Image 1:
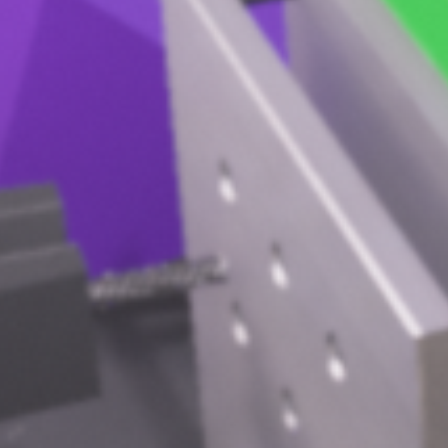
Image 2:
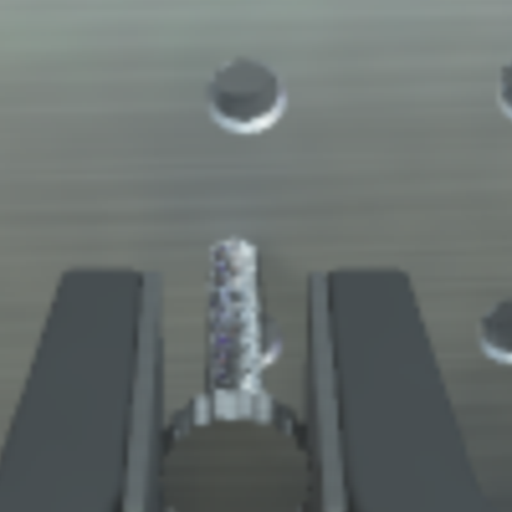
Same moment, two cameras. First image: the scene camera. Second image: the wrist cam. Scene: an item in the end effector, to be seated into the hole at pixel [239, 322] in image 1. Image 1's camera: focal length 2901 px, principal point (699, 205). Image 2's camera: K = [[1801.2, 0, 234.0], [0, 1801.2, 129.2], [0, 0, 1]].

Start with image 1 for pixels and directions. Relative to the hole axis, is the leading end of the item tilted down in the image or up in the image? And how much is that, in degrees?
2 degrees down
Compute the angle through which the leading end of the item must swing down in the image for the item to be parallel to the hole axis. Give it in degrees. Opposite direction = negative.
-2
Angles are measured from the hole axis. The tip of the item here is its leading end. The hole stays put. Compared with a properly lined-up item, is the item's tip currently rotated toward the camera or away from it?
The tip is rotated 3° toward the camera.
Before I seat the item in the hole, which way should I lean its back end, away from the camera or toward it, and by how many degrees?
Toward the camera, by 3 degrees.
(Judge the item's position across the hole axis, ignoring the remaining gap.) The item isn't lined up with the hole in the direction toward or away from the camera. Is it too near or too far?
Too near
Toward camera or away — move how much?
4 mm away from the camera.
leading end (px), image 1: (224, 268)
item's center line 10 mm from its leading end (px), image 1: (144, 283)
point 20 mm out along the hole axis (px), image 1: (84, 358)
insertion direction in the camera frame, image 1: [0.91, -0.21, 0.36]
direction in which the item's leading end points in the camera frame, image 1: [0.93, -0.18, 0.31]
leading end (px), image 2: (235, 260)
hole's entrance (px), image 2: (245, 340)
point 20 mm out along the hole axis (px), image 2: (264, 507)
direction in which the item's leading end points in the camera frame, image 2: [0.00, -0.46, 0.89]
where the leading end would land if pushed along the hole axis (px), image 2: (234, 252)
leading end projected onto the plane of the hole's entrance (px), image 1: (233, 266)
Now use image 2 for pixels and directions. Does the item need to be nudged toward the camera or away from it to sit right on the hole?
Away from it
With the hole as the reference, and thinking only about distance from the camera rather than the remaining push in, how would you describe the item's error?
Closer to the camera than the target
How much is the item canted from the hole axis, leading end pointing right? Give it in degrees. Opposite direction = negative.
3
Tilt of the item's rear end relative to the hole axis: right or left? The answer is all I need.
left
